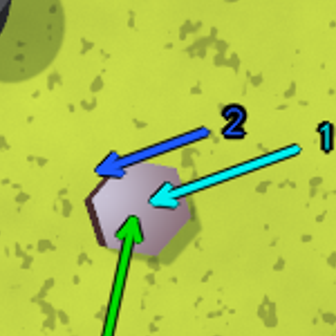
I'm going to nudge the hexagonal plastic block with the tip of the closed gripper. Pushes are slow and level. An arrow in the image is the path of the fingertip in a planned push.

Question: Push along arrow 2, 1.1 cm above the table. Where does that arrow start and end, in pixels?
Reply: From (204, 131) to (100, 170)

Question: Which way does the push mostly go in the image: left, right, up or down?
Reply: left

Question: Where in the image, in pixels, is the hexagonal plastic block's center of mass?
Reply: (135, 208)

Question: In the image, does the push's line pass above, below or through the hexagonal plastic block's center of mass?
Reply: Above it

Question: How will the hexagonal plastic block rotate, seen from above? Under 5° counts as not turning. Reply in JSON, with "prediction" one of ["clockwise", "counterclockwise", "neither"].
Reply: {"prediction": "counterclockwise"}
